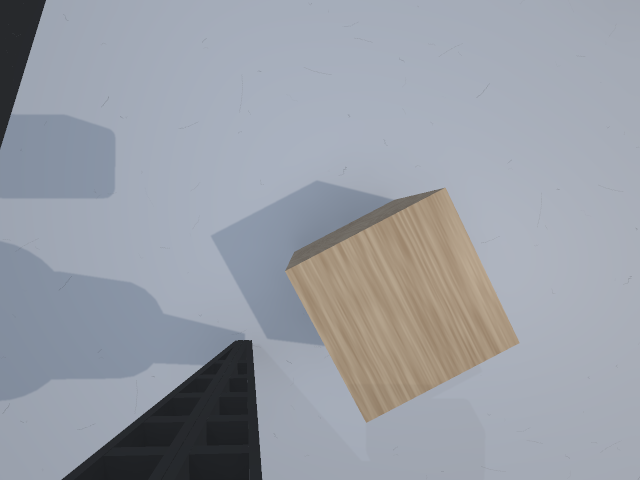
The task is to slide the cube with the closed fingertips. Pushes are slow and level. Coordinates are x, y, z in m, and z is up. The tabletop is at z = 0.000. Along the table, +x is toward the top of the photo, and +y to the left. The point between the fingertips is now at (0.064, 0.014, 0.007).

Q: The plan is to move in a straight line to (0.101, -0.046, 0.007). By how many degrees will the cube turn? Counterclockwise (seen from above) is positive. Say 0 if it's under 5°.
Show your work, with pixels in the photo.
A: The push goes from (244, 357) to (368, 281).
In the photo, it goes mostly right.
The center of mass is at (383, 287). Projected to the push's height, it's at (372, 277).
The push's line passes through the center of mass.
Pushing right, through the center of mass, slides it with almost no turn.
Answer: 0
